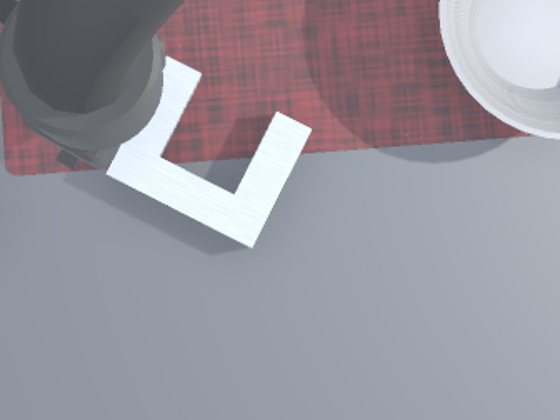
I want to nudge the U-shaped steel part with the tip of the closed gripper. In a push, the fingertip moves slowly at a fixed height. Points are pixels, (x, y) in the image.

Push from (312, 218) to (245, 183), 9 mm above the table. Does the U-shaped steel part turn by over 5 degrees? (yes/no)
no
